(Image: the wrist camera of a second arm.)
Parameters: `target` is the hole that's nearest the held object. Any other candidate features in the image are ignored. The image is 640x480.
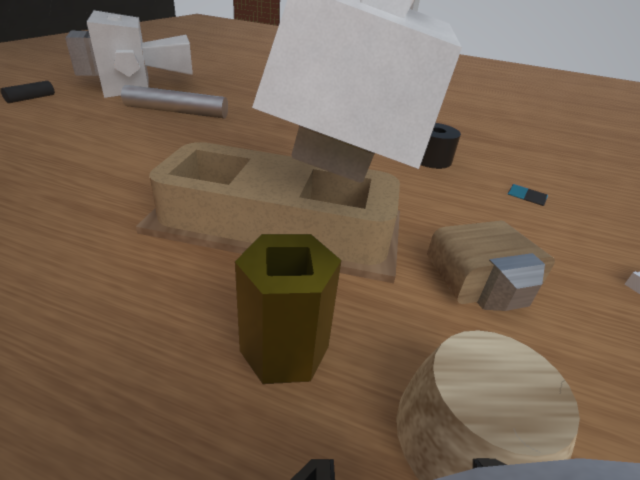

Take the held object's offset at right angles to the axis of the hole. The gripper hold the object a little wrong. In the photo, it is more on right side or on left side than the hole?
Left side
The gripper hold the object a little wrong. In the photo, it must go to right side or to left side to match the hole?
Right side
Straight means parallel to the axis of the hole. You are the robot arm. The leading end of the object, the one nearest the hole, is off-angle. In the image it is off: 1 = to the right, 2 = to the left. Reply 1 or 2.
2
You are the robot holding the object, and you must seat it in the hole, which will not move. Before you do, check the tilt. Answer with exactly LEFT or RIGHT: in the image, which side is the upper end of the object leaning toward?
RIGHT
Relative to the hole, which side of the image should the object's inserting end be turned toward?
Right
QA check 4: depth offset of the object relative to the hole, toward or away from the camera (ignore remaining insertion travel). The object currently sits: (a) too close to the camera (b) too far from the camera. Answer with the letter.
a
